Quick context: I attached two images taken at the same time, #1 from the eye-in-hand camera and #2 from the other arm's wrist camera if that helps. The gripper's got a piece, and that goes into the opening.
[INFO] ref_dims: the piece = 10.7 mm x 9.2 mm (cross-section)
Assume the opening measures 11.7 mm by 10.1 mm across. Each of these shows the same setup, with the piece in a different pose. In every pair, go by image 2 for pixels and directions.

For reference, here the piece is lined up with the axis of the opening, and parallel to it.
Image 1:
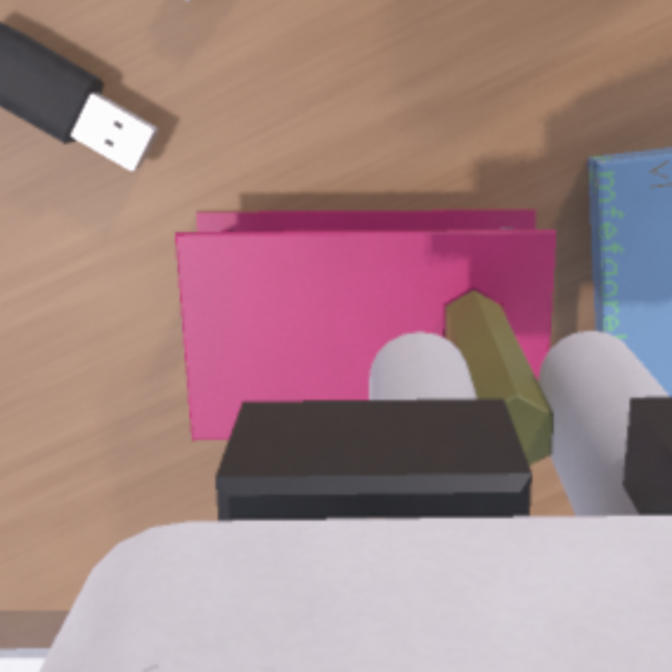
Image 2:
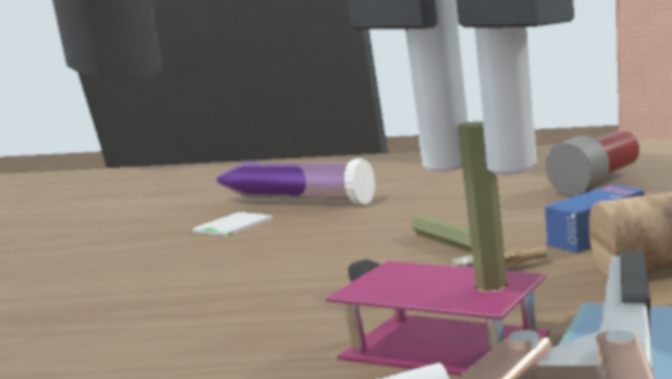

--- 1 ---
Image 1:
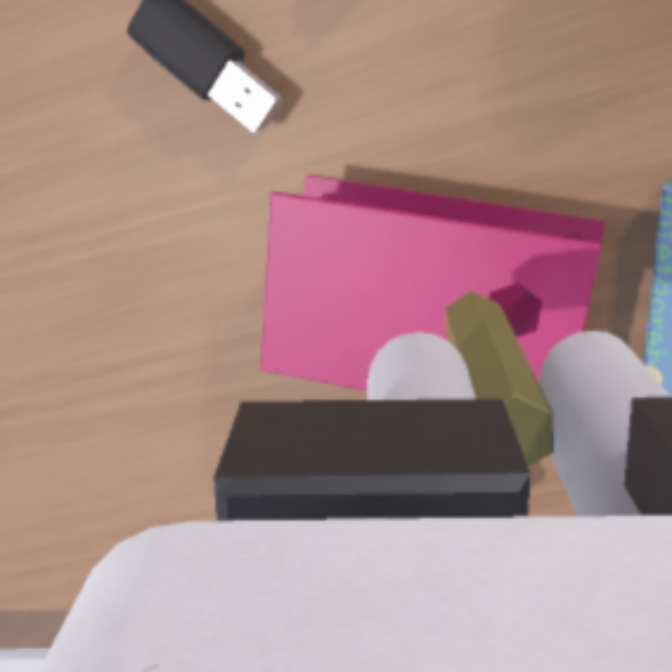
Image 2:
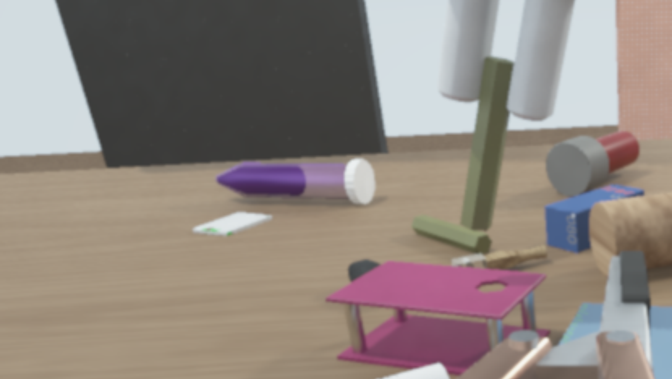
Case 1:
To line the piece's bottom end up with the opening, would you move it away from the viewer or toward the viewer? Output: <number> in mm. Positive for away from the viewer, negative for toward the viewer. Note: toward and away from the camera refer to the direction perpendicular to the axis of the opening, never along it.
-5.3
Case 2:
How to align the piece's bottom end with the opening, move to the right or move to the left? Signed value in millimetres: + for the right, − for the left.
3.1
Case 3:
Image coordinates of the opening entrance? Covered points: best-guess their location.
(491, 286)
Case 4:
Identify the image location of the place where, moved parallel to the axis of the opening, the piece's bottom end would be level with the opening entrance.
(481, 281)

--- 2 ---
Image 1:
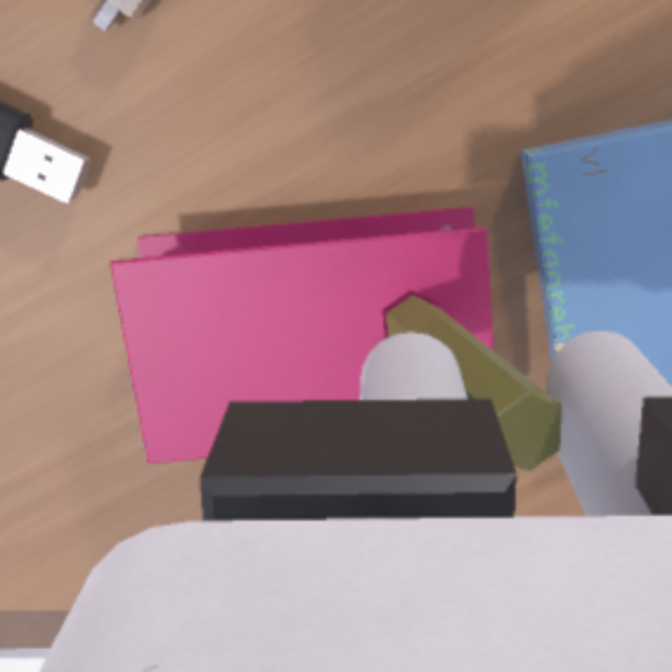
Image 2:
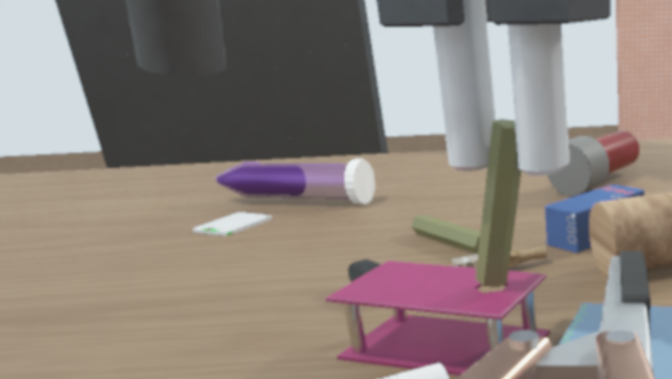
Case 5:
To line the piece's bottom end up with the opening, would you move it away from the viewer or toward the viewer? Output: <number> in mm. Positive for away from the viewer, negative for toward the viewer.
0.0
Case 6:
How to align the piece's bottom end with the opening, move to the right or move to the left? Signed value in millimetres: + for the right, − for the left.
0.0
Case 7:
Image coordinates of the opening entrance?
(491, 286)
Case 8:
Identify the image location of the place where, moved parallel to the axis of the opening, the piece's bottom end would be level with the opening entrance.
(491, 286)

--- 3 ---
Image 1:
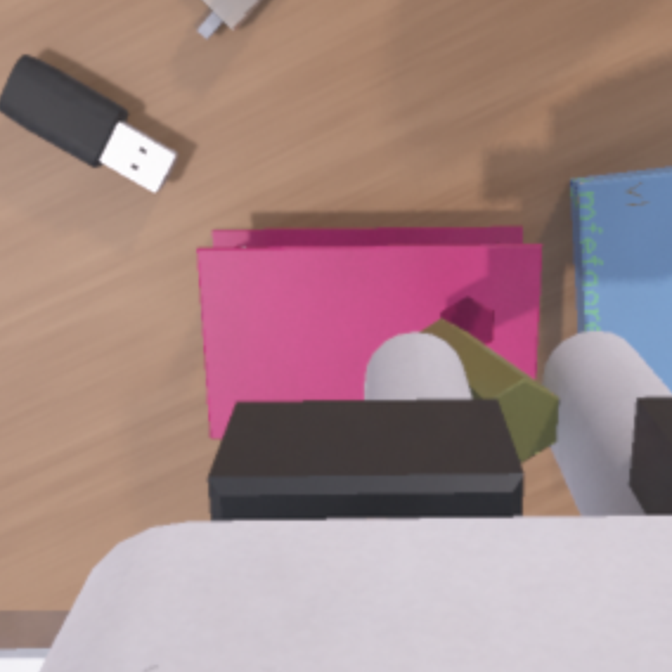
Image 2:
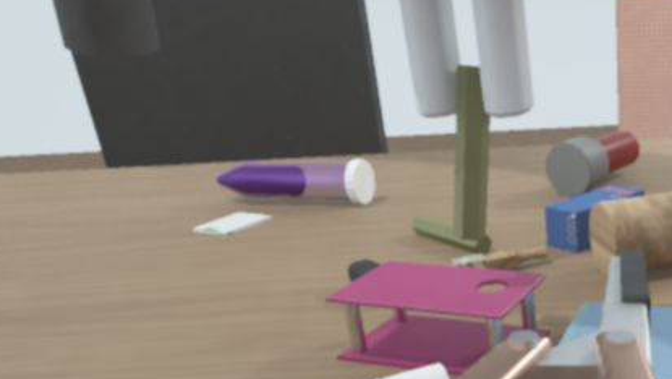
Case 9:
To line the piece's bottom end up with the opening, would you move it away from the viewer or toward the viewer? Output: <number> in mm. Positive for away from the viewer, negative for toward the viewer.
-3.4
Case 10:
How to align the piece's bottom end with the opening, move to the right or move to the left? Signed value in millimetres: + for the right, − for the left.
5.5
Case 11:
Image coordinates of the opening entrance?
(491, 286)
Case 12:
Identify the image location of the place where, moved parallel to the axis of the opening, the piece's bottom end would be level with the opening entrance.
(474, 284)

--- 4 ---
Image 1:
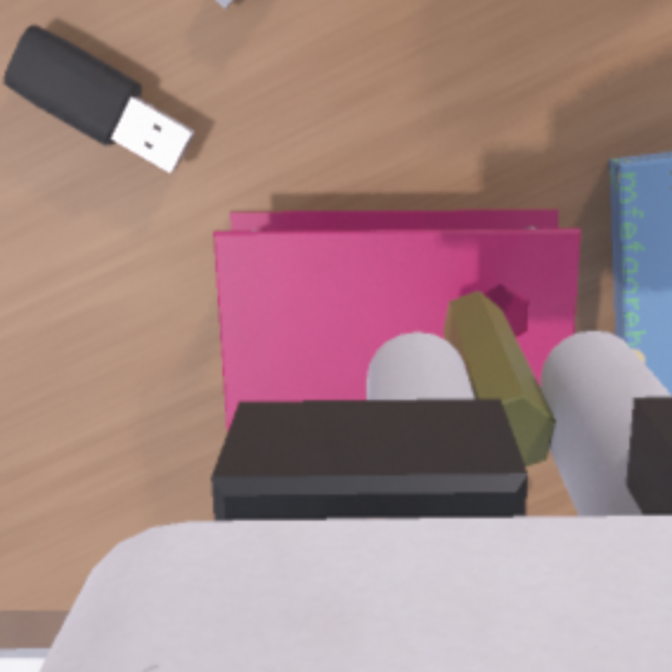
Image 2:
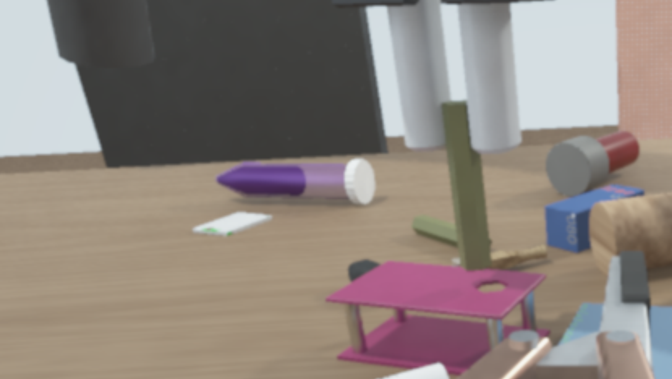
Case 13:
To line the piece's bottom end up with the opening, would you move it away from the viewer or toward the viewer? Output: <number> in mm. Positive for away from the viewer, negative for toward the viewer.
-3.5
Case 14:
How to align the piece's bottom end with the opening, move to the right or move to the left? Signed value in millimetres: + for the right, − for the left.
4.4
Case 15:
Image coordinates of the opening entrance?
(491, 286)
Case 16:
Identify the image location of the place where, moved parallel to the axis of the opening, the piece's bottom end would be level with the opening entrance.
(478, 283)

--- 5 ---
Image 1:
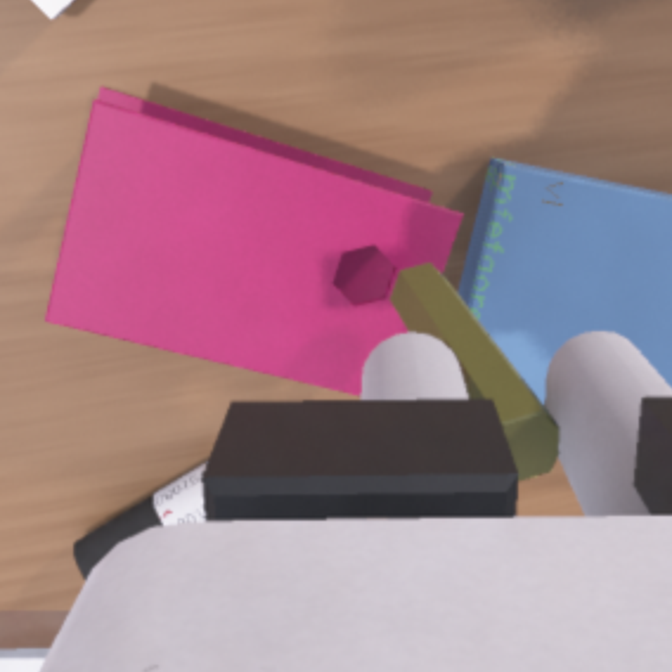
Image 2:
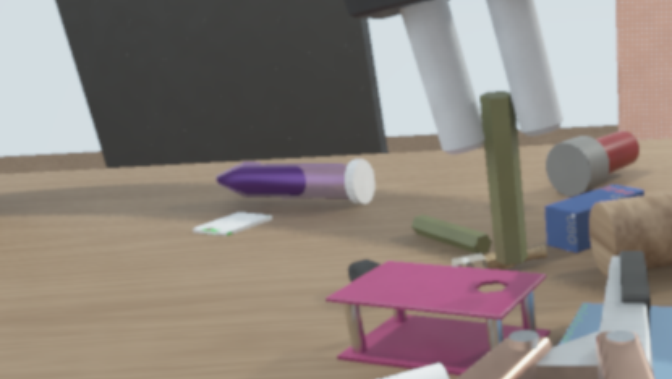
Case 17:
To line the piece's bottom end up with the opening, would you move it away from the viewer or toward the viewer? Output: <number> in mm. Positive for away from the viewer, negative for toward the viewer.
1.5
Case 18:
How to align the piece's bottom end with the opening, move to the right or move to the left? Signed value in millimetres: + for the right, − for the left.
-7.5
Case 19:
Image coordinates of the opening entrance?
(491, 286)
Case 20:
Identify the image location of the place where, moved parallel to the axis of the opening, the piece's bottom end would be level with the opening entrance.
(514, 285)
